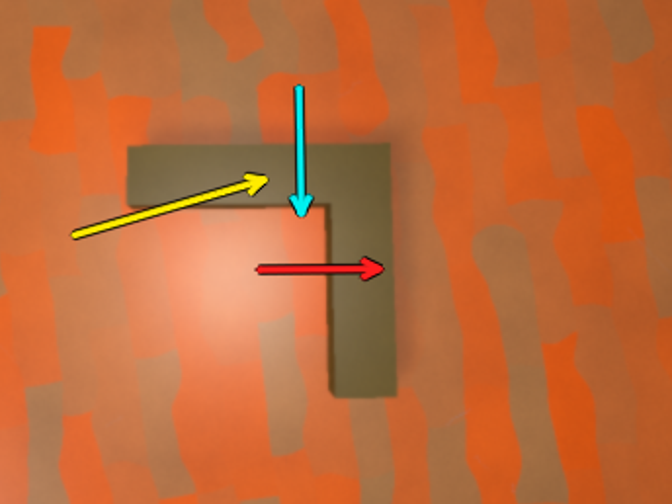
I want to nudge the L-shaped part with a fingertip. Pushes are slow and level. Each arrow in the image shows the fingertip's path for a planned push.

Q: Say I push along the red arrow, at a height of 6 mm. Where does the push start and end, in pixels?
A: From [259, 269] to [379, 268]

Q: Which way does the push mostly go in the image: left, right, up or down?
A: right

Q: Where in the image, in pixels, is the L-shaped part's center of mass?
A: [299, 227]

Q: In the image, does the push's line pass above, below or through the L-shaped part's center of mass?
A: Below it

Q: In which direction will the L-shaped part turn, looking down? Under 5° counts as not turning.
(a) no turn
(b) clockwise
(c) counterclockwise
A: c
